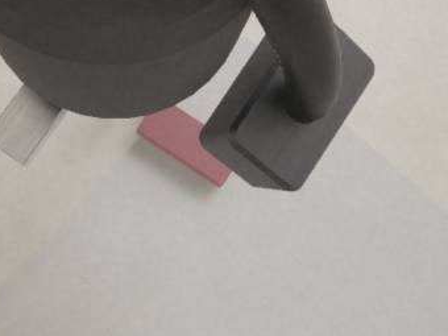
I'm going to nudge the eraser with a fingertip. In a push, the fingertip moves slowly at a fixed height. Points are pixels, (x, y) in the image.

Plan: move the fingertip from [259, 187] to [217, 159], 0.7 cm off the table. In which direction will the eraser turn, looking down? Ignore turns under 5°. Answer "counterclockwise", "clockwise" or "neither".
neither

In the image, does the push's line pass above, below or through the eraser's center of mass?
Through it

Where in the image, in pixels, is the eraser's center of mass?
[189, 142]
